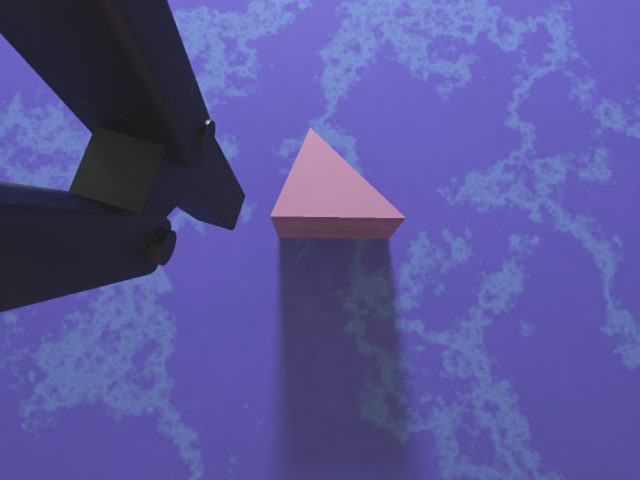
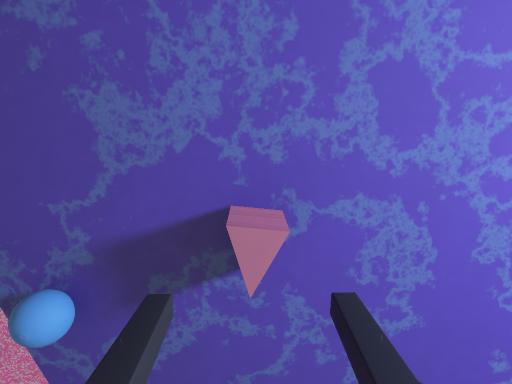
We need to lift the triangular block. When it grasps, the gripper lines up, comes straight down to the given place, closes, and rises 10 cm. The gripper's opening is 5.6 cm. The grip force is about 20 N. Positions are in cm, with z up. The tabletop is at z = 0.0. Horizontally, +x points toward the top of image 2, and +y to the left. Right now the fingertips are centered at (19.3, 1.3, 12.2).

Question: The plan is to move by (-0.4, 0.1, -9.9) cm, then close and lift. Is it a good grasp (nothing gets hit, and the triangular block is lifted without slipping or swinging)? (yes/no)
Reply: yes
